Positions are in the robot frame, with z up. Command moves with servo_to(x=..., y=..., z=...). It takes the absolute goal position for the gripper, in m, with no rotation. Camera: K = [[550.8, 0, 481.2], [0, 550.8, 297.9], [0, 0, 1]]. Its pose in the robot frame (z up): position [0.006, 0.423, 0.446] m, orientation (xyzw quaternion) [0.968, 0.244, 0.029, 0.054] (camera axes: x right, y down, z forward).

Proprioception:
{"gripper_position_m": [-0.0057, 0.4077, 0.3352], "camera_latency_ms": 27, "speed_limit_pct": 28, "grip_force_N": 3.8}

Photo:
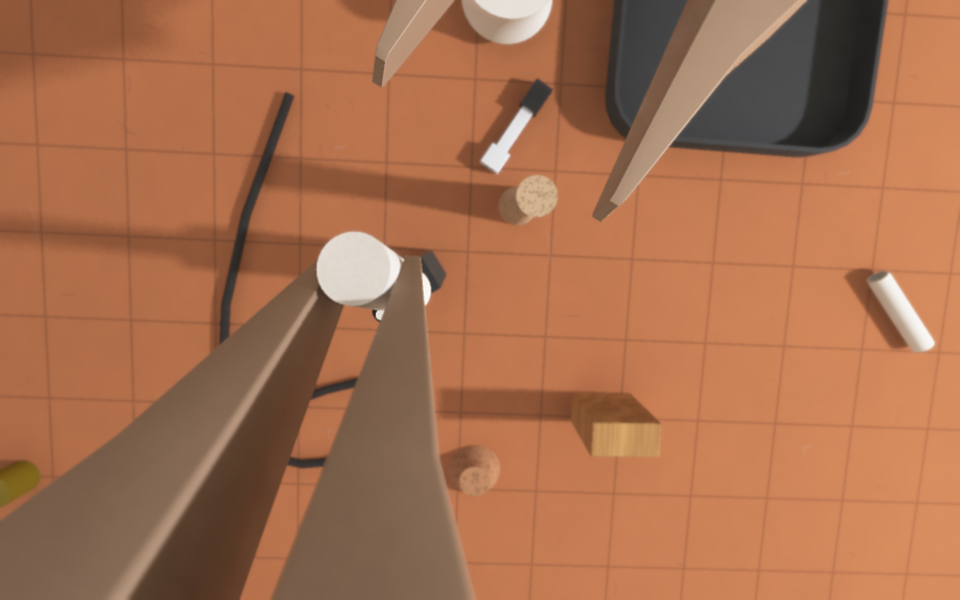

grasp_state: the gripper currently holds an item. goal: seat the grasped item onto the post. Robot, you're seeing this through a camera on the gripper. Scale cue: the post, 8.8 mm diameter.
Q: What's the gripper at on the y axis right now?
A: 0.4077

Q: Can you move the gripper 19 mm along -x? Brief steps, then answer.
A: Now at [-0.0057, 0.4077, 0.3352]
Move by [-0.0190, 0.0000, 0.0000]
x: -0.0057 - 0.0190 = -0.0247
y: 0.4077 + 0.0000 = 0.4077
z: 0.3352 + 0.0000 = 0.3352
Answer: servo_to(x=-0.0247, y=0.4077, z=0.3352)

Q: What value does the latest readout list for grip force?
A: 3.8 N

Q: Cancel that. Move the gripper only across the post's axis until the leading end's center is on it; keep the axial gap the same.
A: servo_to(x=-0.0091, y=0.3980, z=0.3352)
